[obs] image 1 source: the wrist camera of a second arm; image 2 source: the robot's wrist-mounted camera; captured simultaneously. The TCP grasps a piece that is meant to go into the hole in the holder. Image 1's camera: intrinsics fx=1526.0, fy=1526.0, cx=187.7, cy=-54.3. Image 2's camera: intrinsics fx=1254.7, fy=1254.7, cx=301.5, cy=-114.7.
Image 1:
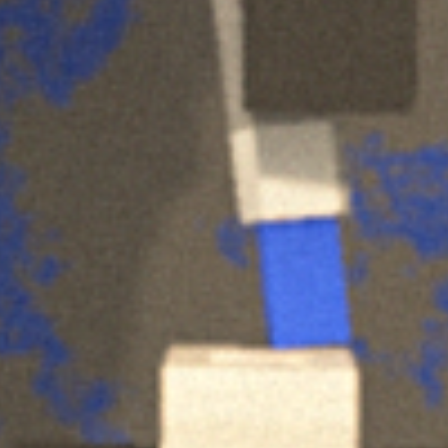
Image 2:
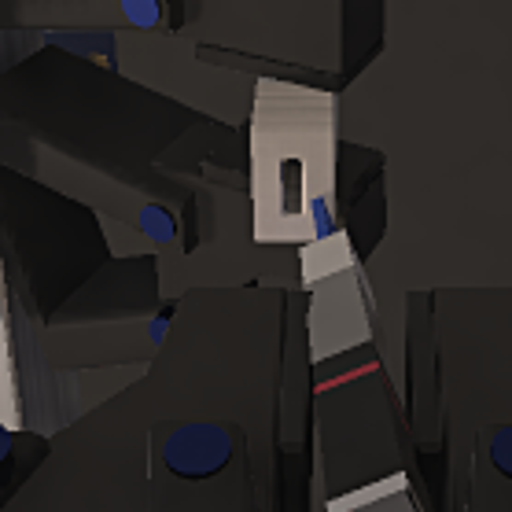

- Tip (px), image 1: [309, 345]
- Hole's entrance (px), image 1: [259, 358]
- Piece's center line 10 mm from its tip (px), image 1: [293, 197]
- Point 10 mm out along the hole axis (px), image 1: [260, 205]
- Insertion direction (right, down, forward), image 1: [-0.01, 0.99, -0.10]
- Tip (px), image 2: [326, 220]
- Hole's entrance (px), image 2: [293, 188]
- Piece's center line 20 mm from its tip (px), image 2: [350, 342]
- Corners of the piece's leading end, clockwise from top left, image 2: [310, 198], [321, 194], [342, 241], [331, 246]
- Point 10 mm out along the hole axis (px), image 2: [288, 252]
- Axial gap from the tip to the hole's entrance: 0.4 mm
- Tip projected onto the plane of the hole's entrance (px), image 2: [326, 218]
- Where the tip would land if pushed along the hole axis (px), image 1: [309, 351]

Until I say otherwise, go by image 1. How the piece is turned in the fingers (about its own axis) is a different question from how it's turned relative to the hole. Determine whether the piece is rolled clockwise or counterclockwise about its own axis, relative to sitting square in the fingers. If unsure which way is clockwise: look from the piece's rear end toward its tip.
Counterclockwise

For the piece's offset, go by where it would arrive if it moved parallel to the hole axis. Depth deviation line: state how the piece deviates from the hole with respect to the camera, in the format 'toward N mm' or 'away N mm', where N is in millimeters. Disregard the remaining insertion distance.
away 3.2 mm

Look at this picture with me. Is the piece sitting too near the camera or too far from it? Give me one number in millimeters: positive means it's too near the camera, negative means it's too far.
-3.2 mm

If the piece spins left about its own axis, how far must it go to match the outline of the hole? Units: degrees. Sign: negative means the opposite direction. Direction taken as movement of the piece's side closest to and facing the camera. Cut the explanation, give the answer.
21

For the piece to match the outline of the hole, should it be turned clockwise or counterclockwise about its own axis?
Clockwise

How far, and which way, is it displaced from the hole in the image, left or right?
3.4 mm right

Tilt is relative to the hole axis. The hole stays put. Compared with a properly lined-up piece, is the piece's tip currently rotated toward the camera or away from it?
The tip is rotated 7° toward the camera.

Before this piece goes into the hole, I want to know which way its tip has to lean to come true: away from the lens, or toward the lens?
Away from the lens

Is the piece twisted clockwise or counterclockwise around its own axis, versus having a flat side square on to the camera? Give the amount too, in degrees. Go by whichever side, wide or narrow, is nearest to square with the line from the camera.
22 degrees counterclockwise

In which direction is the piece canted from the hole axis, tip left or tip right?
Right
